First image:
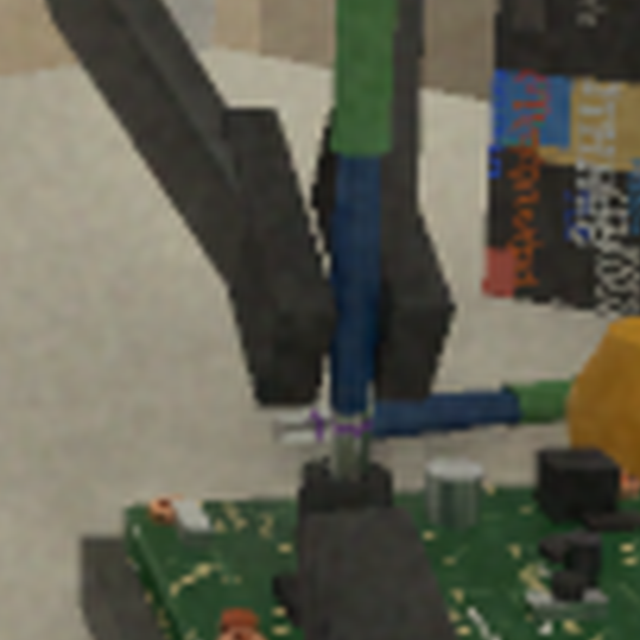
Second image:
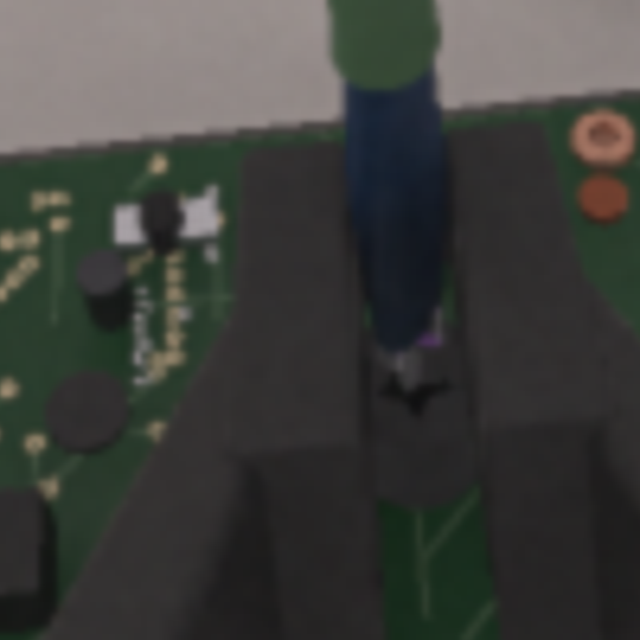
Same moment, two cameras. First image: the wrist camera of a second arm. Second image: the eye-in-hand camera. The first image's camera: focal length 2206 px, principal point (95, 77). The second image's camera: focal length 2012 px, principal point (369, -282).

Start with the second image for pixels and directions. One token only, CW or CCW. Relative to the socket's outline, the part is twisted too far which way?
CW

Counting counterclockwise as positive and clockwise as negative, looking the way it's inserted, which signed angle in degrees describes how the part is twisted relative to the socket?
-25.4°

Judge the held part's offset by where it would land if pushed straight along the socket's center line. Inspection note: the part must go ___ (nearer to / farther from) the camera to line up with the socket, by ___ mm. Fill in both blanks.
Nearer to, 1.2 mm

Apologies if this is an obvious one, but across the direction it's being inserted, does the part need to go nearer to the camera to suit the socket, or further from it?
nearer
